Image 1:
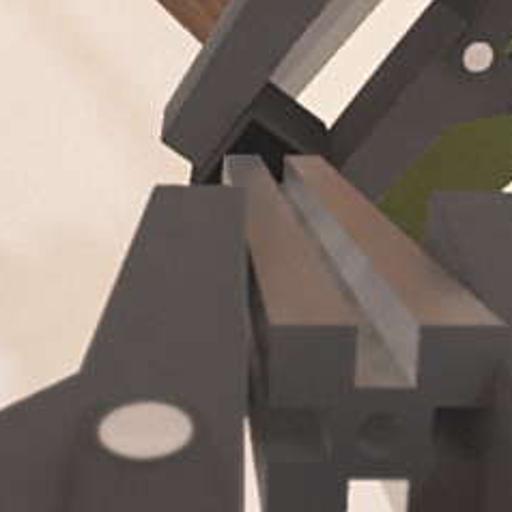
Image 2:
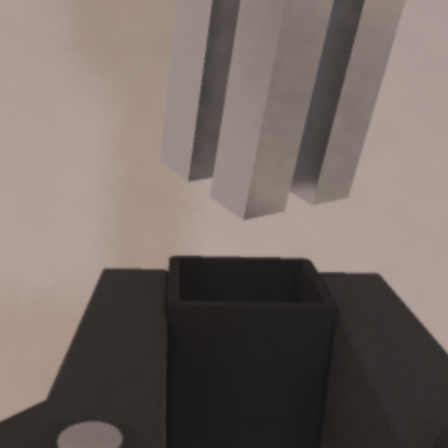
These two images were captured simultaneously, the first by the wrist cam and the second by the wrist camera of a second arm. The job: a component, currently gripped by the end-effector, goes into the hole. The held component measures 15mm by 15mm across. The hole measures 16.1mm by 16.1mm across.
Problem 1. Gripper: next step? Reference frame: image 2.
Swing the component's rear end 7 degrees to the left and 12 degrees away from the viewer, pivoting on its tip. Turn it 35 degrees clockwise, as seen from its rear end. Move the component 1.7 mm away from the viewer. Then push it straight in.
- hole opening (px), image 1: [262, 182]
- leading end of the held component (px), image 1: [270, 203]
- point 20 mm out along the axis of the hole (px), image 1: [264, 232]
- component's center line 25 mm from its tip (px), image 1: [285, 234]
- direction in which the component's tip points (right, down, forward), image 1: [-0.06, -0.28, 0.96]
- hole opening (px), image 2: [245, 278]
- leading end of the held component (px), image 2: [253, 179]
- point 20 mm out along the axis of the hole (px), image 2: [257, 102]
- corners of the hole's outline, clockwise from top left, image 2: [179, 258], [301, 260], [325, 303], [179, 300]
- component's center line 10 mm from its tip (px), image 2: [271, 86]
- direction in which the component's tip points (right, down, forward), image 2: [-0.13, 0.78, 0.61]
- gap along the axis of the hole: 12.1 mm
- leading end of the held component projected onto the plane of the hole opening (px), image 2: [246, 283]
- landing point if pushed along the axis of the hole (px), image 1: [268, 175]
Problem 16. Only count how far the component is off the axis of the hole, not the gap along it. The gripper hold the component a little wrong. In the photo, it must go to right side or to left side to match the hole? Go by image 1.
Left side
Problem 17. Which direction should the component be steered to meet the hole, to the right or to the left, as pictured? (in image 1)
It should be steered to the left.
